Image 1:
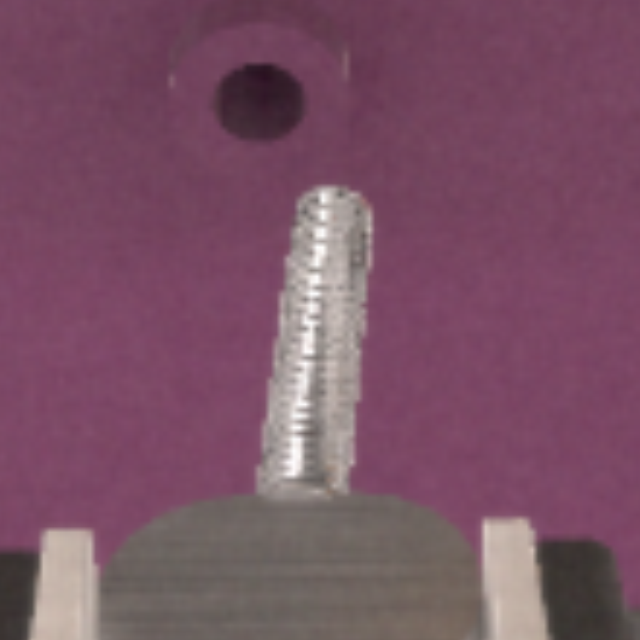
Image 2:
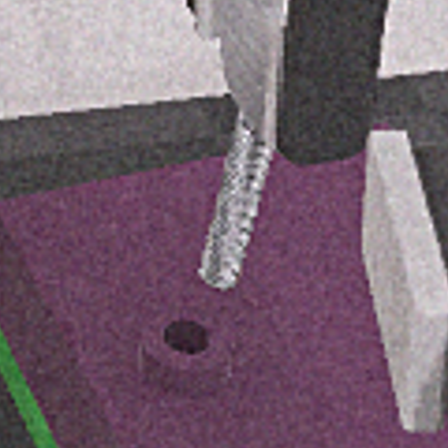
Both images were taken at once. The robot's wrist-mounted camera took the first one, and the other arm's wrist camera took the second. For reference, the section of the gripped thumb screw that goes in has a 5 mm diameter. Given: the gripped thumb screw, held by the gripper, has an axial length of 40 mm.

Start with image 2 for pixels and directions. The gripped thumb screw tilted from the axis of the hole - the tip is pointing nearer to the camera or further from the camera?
Further

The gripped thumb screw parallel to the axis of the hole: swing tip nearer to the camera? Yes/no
Yes

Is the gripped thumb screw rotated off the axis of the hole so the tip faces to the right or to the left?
Left

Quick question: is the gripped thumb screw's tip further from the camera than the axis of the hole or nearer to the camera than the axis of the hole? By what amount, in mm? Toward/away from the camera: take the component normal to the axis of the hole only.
Further, 6 mm

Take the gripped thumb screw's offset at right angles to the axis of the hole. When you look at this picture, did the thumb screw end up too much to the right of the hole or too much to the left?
right

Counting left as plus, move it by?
3 mm
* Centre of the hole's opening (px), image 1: [259, 103]
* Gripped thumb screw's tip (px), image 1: [333, 215]
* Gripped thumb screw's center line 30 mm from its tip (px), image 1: [293, 569]
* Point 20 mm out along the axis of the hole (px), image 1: [259, 285]
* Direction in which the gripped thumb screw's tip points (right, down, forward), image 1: [0.15, -0.58, 0.80]
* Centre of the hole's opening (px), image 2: [187, 336]
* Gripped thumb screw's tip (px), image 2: [218, 275]
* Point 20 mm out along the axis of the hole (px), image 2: [198, 209]
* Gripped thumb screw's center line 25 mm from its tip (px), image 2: [257, 125]
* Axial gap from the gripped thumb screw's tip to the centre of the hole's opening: 5 mm
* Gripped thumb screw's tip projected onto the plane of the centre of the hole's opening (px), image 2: [215, 305]
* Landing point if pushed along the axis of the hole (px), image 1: [331, 172]

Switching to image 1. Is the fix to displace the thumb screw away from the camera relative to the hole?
No

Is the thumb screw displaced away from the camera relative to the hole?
Yes
